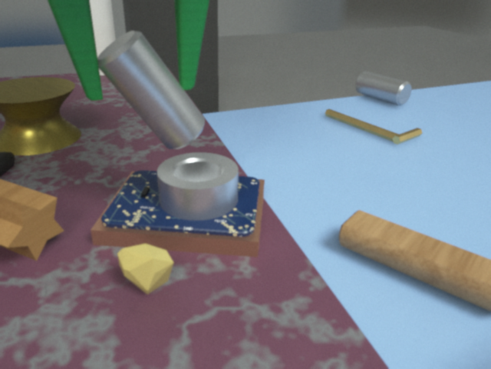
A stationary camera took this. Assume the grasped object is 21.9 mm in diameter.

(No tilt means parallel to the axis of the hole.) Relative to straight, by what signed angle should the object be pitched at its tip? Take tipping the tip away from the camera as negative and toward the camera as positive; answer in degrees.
+7°
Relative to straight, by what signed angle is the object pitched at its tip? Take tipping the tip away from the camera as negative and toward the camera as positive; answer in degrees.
-7°
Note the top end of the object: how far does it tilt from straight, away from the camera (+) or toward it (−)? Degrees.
-7°
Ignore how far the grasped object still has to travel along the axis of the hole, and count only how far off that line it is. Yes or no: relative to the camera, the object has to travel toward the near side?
No
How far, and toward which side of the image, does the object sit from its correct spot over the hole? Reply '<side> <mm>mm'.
left 4.4mm
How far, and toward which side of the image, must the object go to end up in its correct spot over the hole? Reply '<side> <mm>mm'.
right 4.4mm
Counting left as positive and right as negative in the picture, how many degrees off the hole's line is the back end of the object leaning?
32°
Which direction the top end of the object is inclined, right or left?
It is inclined to the left.
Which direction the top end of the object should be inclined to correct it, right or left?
It should be inclined to the right.
